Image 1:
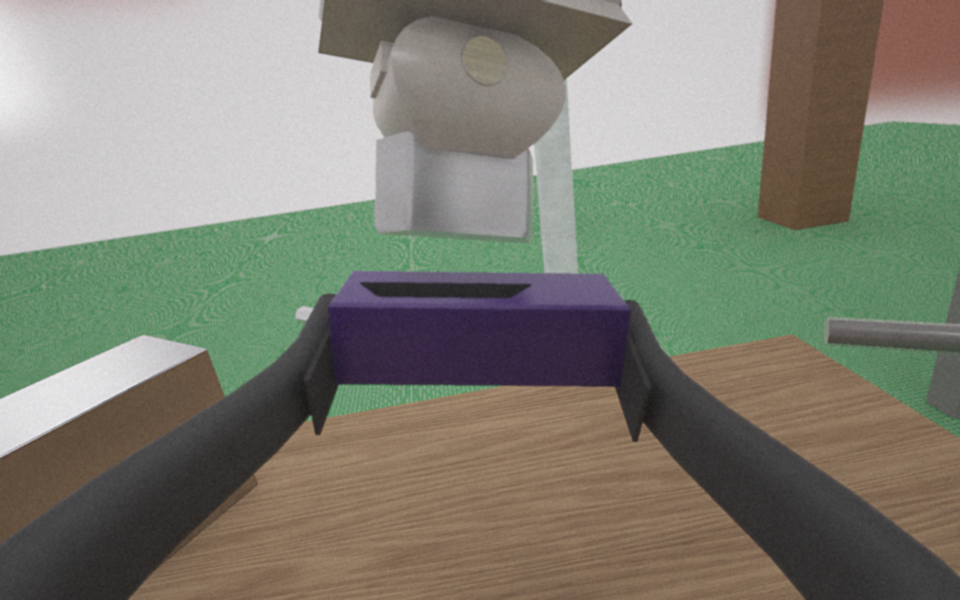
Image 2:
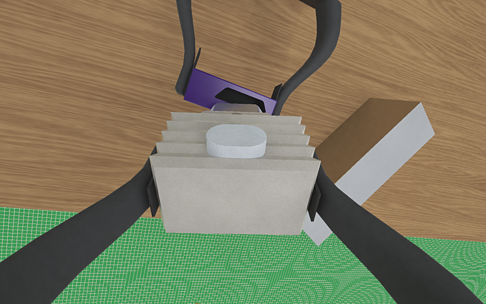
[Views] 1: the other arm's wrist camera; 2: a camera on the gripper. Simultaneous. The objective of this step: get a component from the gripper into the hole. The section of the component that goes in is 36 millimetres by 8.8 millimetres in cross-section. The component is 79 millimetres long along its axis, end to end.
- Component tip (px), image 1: (463, 236)
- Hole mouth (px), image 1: (445, 290)
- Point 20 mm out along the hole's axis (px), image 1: (444, 191)
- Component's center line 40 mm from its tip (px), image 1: (465, 48)
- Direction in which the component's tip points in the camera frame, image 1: [-0.01, 1.00, -0.02]
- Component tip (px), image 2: (236, 109)
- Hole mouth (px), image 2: (243, 100)
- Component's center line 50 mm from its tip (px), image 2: (235, 158)
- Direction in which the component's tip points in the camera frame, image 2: [-0.01, -0.57, 0.82]
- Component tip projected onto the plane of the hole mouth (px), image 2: (234, 108)
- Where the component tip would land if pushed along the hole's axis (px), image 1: (463, 279)
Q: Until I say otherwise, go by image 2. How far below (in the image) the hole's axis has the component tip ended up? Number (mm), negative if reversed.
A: 5.1
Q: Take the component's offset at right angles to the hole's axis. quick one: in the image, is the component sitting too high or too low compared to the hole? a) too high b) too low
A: b
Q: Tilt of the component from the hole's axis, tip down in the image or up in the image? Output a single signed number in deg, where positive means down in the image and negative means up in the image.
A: -21
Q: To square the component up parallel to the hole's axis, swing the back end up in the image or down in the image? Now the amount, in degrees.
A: Up, 21°
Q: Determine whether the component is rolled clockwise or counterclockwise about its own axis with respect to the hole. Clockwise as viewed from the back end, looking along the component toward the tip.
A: Counterclockwise
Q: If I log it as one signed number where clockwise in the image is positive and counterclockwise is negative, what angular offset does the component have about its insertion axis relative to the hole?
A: -20°
